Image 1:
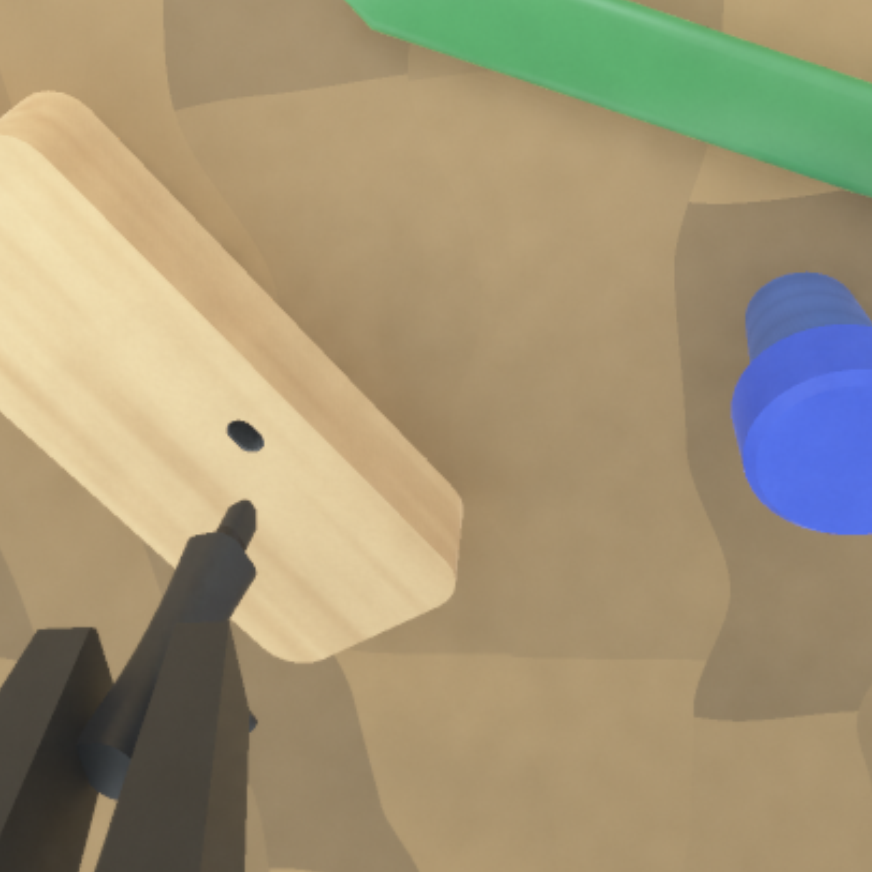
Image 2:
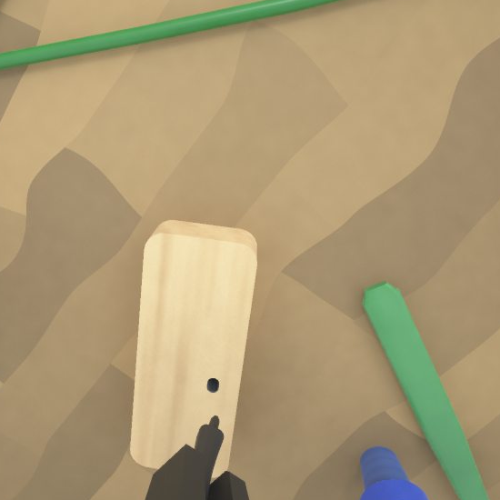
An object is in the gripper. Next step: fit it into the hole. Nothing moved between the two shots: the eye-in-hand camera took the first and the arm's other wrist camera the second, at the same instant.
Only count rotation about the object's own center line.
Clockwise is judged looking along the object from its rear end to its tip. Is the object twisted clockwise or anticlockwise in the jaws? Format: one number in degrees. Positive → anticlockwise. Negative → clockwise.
23

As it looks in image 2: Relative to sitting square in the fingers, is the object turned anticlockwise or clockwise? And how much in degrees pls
Anticlockwise, 23°
